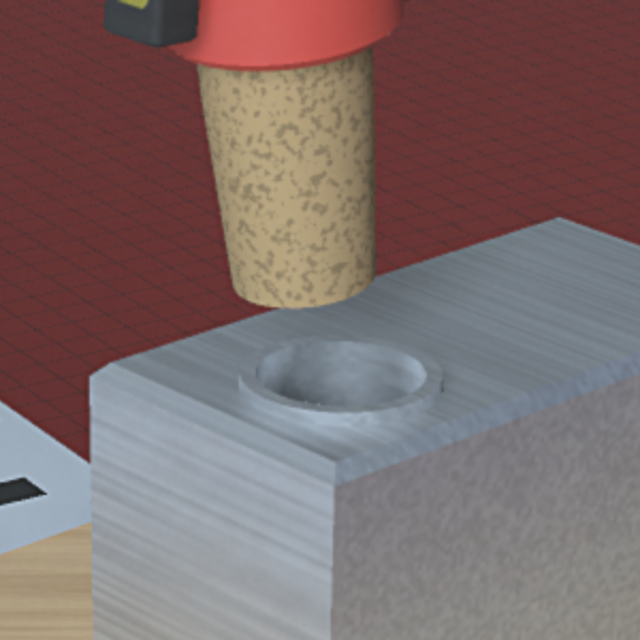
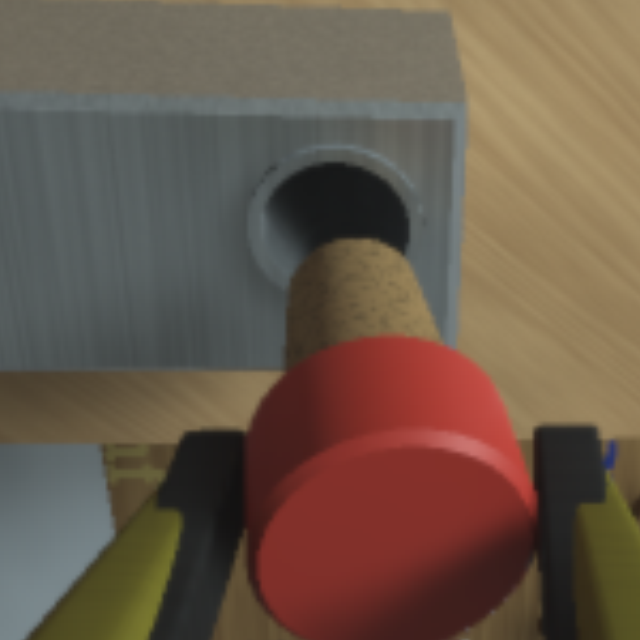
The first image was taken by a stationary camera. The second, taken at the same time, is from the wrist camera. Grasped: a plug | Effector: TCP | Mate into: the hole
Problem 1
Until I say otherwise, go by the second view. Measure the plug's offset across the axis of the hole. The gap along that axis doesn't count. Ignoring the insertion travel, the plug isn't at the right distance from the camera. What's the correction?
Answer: Bring it closer to the camera.
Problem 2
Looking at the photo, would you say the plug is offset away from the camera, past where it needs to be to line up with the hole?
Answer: Yes
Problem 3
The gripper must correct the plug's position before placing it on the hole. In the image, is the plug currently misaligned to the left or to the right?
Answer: To the right
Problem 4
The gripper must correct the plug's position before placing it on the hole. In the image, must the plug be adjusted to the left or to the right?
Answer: To the left
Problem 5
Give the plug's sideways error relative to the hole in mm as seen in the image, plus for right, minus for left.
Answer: +3 mm
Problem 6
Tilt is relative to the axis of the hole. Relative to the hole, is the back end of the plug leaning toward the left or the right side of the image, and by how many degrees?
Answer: Toward the right side, 7 degrees
